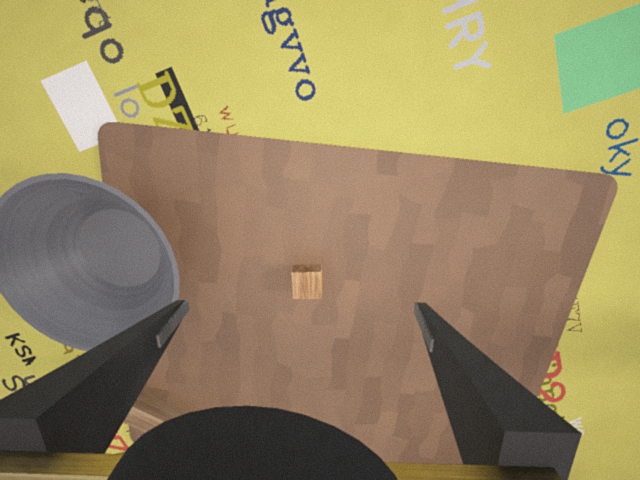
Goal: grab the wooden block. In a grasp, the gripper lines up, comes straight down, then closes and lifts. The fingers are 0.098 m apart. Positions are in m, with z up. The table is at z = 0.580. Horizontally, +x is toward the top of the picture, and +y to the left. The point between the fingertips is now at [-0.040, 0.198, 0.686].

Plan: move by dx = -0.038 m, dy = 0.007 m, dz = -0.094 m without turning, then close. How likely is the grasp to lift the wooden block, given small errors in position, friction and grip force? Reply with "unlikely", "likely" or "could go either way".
could go either way

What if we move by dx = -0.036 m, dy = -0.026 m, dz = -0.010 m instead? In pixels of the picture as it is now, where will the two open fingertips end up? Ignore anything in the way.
[257, 359] and [456, 362]

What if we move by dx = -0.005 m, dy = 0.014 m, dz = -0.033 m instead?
[189, 281] and [372, 283]

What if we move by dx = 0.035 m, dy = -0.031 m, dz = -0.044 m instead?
[271, 205] and [462, 204]

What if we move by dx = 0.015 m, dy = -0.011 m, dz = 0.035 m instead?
[175, 319] and [477, 323]
